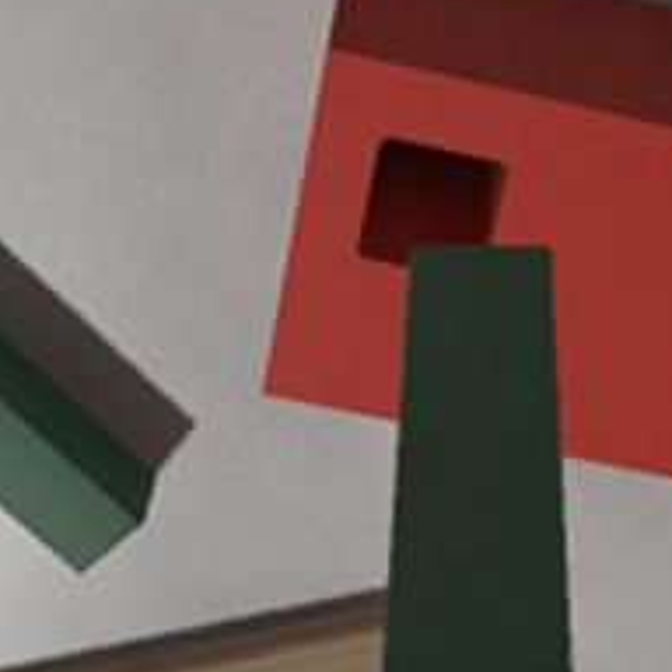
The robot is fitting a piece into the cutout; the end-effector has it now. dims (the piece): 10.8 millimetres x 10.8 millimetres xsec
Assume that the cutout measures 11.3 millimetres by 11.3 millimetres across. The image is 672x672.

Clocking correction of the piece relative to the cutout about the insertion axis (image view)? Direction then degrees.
CW 14 deg

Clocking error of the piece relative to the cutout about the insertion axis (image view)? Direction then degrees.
CCW 14 deg

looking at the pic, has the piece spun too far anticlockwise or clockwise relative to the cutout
anticlockwise

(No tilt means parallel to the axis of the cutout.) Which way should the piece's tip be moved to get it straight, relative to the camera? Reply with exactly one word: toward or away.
away

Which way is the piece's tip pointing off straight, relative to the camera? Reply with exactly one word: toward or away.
toward

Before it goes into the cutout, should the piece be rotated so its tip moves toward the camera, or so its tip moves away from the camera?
It should be rotated so its tip moves away from the camera.

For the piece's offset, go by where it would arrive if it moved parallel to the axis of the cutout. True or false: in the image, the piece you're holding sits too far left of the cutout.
False

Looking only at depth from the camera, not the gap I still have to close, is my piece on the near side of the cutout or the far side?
It's on the near side.

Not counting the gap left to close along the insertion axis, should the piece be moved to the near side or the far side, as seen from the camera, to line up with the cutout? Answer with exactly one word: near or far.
far

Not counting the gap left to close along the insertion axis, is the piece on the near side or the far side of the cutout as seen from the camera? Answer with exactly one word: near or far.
near
